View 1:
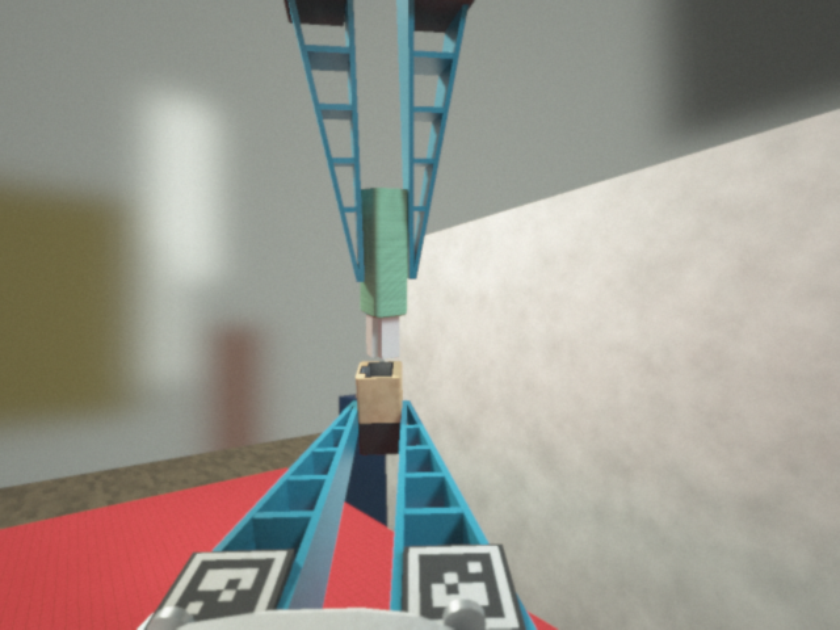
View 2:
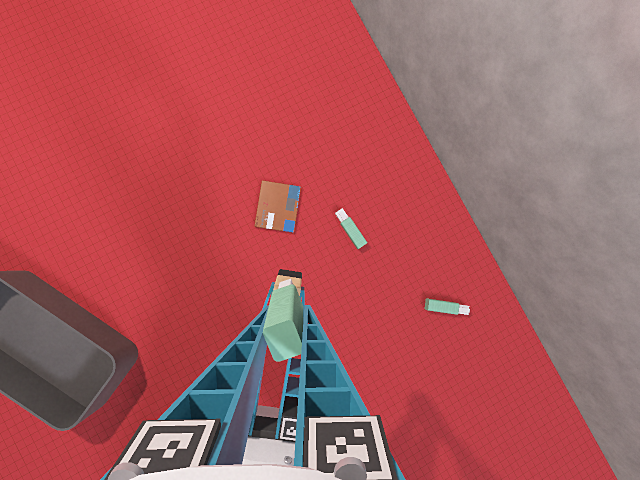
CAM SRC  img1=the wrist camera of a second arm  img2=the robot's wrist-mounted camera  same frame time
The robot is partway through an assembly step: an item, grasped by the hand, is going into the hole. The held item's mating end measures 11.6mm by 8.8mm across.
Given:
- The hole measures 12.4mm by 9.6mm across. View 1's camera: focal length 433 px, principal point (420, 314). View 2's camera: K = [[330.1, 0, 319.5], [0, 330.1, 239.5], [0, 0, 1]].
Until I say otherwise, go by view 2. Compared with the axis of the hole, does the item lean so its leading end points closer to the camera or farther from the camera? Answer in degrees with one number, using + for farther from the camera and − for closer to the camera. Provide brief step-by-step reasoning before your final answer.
Leading end at (288, 289)
50 mm back along its center line: (284, 333)
If it were straight, that would be at (280, 336)
The difference has a component of 3.8 px closer to the camera
At about 2.29 px/mm, that's 3.8 / 2.29 = 1.7 mm
Its back end leans asin(1.7 / 50) = 2° that way, so its leading end points farther from the camera
=> +2
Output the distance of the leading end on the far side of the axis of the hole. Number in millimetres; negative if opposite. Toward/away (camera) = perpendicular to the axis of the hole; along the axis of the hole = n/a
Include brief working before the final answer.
View 2: leading end at (288, 289), hole at (285, 299)
View 1: leading end at (383, 354), hole at (379, 369)
Let g be the gap along the axis, d the offset away from view 2's camera, and s the offset to the right in view 2
s ≈ 0.9 mm
In view 2 it looks -5.3 mm out along the axis: 0.4 g + 0.92 d - 0.01 s = -5.3
In view 1 it looks 5.4 mm out along the axis: 0.93 g - 0.36 d - 0.04 s = 5.4
Solving: g = 3.1 mm, d = -7.1 mm
=> -7.1
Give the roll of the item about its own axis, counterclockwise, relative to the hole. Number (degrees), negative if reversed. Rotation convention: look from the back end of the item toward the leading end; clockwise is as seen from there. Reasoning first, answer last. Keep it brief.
Across its leading end, its midline runs from (281, 292) to (296, 287)
Matched to the hole, that would run from (280, 288) to (296, 291)
So it's rolled about 29° counterclockwise
=> +29
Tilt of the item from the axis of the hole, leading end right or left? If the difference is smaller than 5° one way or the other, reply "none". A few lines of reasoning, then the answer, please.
Leading end at (288, 289)
50 mm back along its center line: (284, 333)
If it were straight, that would be at (280, 336)
The difference has a component of 3.2 px right
At about 2.51 px/mm, that's 3.2 / 2.51 = 1.3 mm
Its back end leans asin(1.3 / 50) = 1° that way, so its leading end points left
=> none
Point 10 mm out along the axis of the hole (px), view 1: (378, 341)
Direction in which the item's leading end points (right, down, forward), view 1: [-0.01, 0.98, 0.22]
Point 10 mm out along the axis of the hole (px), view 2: (284, 306)
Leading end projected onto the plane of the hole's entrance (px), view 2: (289, 287)
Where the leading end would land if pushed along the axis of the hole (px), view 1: (383, 362)
